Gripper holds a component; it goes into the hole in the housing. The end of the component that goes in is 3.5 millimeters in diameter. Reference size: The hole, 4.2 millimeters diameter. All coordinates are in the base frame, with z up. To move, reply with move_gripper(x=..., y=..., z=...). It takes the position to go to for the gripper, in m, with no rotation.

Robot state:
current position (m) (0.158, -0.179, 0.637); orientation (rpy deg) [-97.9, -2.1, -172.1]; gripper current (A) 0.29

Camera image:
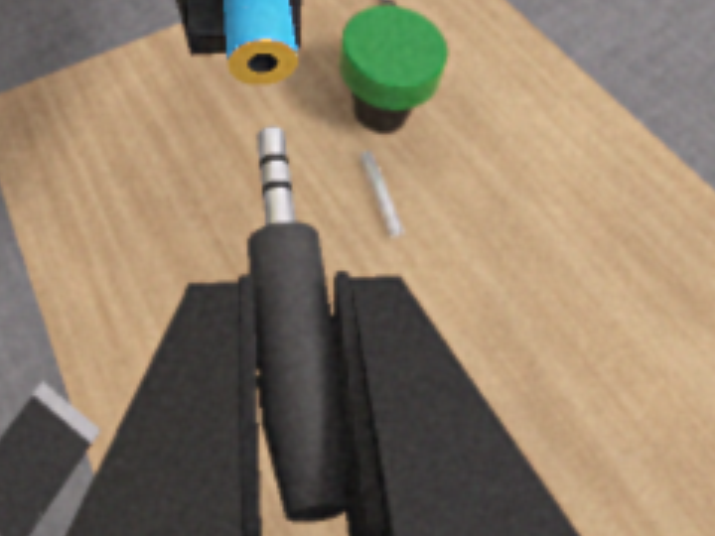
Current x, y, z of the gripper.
(0.158, -0.179, 0.637)
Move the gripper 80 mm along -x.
move_gripper(x=0.078, y=-0.179, z=0.637)
